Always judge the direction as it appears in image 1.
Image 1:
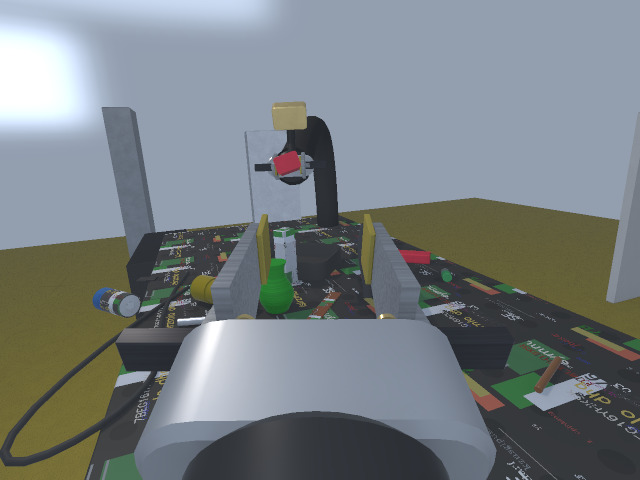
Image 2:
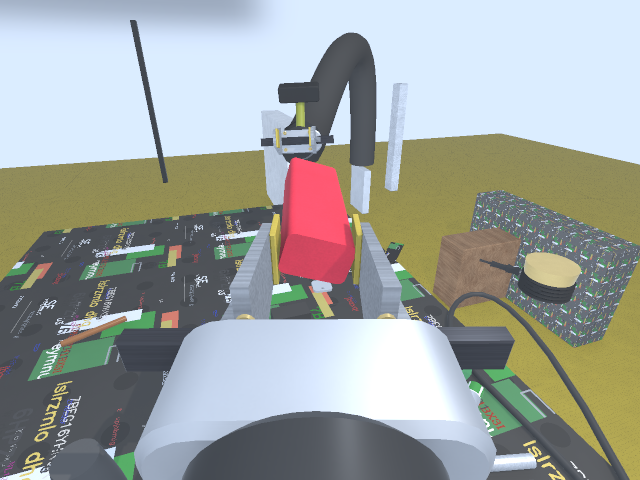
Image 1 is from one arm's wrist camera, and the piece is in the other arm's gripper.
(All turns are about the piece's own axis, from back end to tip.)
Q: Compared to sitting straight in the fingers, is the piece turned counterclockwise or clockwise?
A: Counterclockwise
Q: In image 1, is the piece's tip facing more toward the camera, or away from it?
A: Toward
